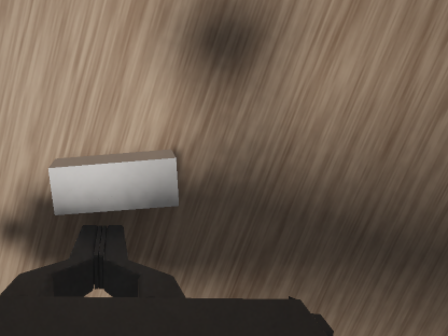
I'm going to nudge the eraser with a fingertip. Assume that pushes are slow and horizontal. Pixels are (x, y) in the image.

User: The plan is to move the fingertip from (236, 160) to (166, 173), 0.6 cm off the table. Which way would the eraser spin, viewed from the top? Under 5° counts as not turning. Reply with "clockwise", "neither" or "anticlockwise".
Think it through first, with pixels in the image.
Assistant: In the image, it goes mostly left.
The center of mass is at (114, 181).
The push's line passes through the center of mass.
Pushing left, through the center of mass, slides it with almost no turn.
Answer: neither
